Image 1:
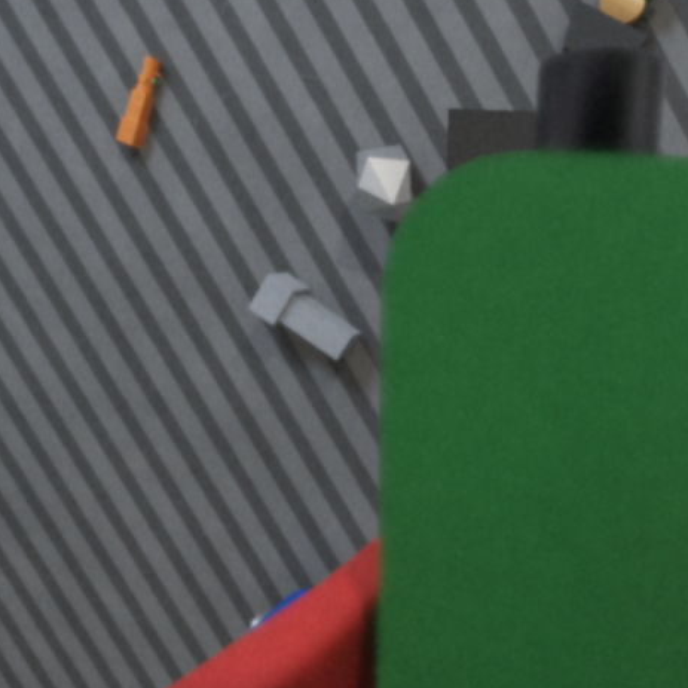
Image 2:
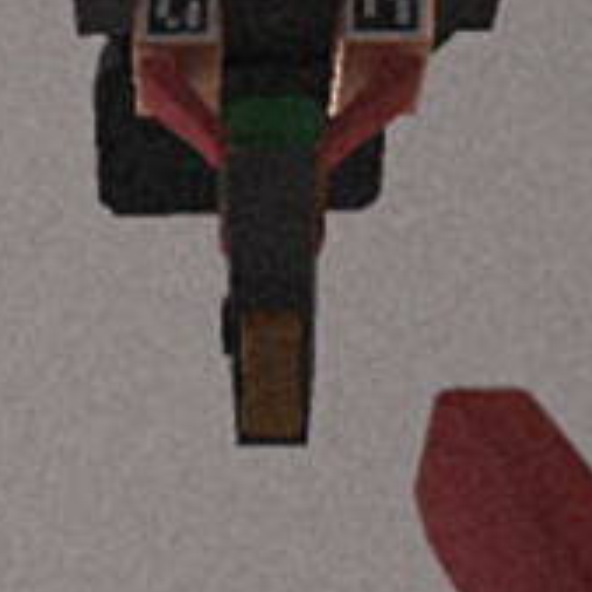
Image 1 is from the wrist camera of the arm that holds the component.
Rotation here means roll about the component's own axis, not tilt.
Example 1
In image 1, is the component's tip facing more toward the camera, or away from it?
away

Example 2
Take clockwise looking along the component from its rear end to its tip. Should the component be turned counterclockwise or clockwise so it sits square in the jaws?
counterclockwise
